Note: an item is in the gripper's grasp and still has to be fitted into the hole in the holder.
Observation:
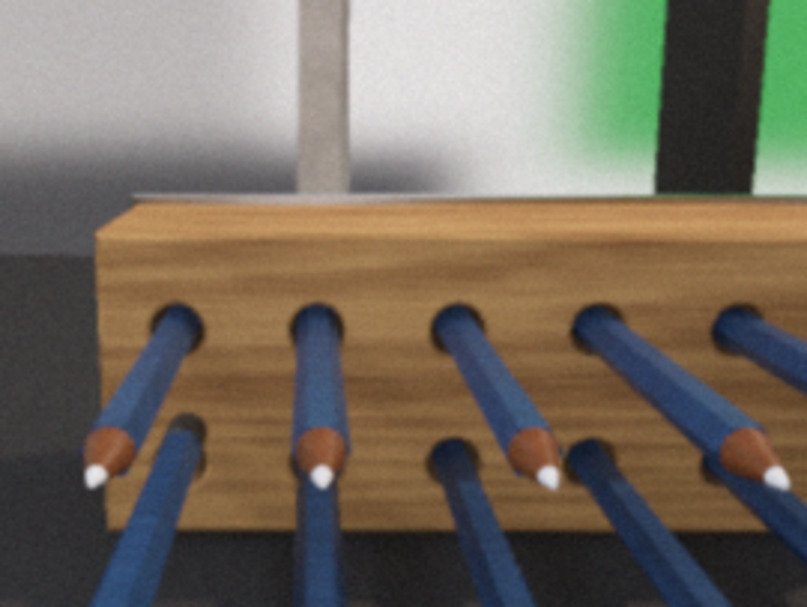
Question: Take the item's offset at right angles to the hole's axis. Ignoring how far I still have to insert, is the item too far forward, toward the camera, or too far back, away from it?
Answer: It's too far forward.
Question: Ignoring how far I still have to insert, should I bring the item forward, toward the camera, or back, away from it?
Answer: I should bring it back.
